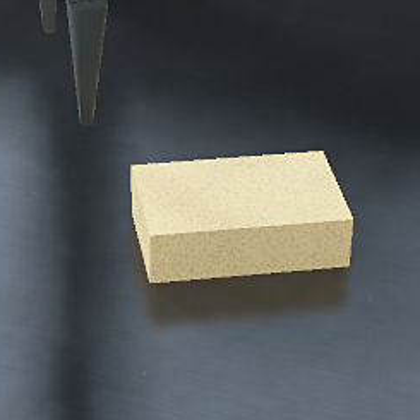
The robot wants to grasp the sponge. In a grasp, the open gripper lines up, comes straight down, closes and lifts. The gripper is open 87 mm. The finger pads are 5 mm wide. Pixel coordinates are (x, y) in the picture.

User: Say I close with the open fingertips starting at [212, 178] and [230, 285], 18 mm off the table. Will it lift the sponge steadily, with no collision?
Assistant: No.
